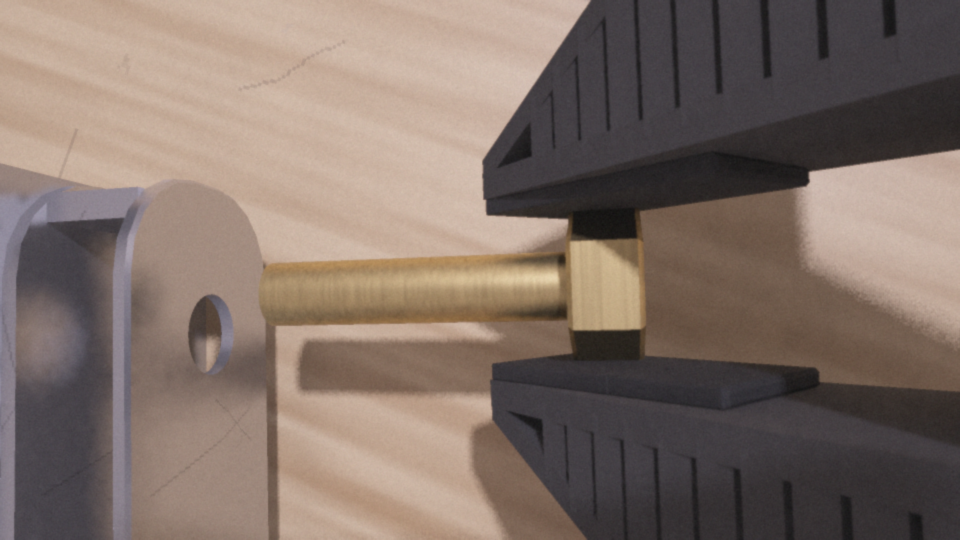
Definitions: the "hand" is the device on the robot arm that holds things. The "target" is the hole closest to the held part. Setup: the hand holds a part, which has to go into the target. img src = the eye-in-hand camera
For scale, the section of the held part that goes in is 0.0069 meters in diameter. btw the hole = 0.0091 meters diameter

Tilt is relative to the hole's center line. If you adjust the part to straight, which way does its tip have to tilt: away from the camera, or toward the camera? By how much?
Toward the camera, 2 degrees

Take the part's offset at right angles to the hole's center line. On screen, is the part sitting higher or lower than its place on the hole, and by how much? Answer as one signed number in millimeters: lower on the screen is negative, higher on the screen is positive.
+4.1 mm

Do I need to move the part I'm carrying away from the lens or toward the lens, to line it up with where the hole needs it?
I need to move it away from the lens.

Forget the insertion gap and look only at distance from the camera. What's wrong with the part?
Too close to the camera.
